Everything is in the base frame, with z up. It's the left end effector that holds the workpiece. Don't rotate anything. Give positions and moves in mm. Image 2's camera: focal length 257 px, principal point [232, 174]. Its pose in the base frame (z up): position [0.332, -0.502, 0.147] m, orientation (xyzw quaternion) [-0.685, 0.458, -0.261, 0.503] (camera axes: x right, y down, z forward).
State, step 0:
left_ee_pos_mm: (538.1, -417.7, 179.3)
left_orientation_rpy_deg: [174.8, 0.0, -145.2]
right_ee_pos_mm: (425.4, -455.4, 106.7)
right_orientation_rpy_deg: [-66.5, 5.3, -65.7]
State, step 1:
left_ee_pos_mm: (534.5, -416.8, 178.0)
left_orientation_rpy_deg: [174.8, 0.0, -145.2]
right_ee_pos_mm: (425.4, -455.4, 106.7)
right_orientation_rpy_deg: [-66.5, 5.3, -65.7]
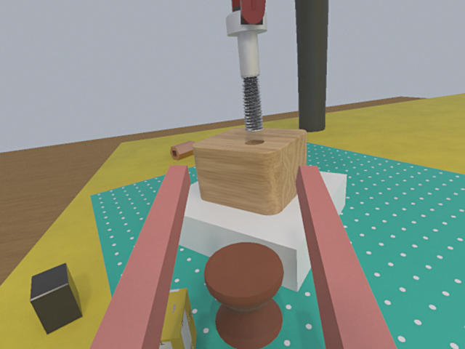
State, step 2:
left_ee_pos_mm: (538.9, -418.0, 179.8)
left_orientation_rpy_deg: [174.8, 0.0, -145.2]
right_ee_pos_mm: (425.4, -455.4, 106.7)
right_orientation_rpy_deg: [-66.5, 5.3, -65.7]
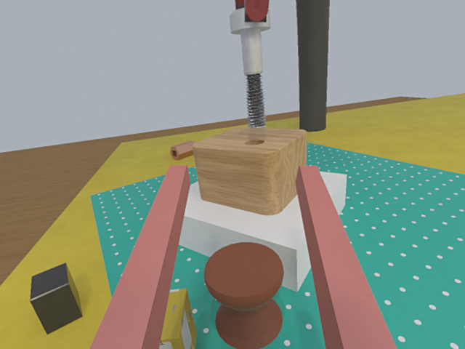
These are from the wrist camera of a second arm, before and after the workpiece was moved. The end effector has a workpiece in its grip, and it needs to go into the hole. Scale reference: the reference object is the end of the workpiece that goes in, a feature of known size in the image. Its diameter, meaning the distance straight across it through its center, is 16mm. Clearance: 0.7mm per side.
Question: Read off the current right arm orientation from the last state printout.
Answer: [-66.5, 5.3, -65.7]
